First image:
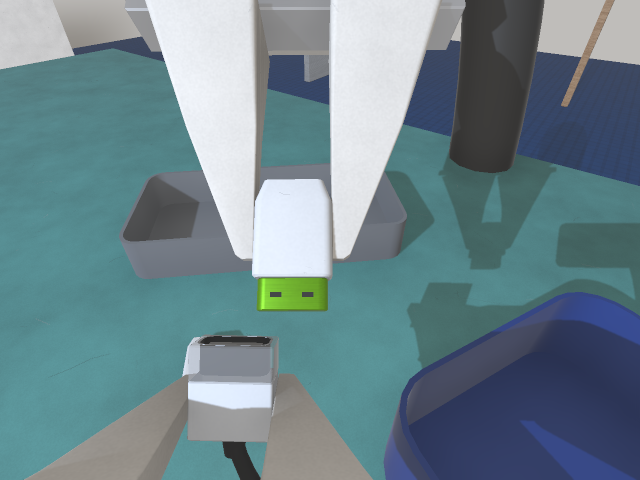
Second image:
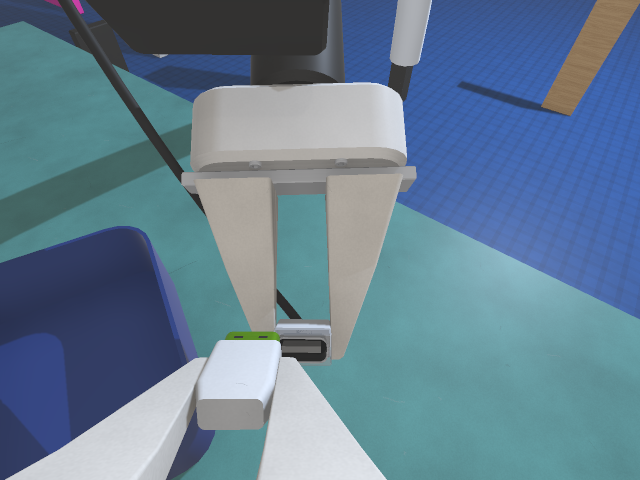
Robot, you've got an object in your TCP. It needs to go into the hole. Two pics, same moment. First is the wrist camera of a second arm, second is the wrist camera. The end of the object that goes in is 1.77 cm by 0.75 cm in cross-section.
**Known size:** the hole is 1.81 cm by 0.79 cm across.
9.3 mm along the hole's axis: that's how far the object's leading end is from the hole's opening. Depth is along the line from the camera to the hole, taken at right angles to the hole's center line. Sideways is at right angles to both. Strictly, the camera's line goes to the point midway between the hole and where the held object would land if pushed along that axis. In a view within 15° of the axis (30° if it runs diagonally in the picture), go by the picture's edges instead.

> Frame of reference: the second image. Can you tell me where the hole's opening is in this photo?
(301, 350)
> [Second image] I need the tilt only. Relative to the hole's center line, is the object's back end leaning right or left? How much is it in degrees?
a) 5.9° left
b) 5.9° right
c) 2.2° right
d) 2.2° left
b
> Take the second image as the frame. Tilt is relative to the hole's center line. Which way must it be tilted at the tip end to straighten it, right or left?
right
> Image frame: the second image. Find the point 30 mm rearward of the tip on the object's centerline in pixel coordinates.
(233, 404)
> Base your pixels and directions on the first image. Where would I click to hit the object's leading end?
(292, 310)
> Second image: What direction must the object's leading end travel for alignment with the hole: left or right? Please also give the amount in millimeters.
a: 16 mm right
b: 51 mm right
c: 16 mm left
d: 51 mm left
a
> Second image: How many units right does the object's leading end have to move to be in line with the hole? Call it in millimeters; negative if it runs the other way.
16
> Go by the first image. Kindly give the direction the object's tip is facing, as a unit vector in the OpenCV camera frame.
[0.00, 0.97, -0.24]
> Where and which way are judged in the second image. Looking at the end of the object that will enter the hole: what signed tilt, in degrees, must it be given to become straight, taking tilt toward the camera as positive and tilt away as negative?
-12.5°
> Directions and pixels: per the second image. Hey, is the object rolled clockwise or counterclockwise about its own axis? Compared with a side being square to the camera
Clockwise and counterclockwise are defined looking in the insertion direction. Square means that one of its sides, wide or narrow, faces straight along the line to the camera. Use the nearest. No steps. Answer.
counterclockwise
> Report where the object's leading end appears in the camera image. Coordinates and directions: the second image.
(253, 341)
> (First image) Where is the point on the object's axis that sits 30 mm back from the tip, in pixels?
(294, 198)
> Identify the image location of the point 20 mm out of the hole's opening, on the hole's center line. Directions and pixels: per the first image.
(237, 265)
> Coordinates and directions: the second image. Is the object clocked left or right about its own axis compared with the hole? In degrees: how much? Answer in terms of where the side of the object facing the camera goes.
left, 0.4°
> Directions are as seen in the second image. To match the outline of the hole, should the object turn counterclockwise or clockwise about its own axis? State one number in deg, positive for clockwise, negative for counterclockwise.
0.4
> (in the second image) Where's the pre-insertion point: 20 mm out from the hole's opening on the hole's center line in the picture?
(297, 371)
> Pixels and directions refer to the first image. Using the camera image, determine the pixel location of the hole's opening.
(236, 340)
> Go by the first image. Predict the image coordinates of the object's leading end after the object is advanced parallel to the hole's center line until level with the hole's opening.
(292, 348)
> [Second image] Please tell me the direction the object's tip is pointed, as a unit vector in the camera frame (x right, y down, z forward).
[-0.02, -0.24, 0.97]
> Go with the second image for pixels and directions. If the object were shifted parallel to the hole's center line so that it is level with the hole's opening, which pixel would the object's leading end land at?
(258, 333)
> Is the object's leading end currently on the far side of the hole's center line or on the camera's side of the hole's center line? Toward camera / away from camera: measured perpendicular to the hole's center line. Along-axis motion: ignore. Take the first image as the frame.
camera's side
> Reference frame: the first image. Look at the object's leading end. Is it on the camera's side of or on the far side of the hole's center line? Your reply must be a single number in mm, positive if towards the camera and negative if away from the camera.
8
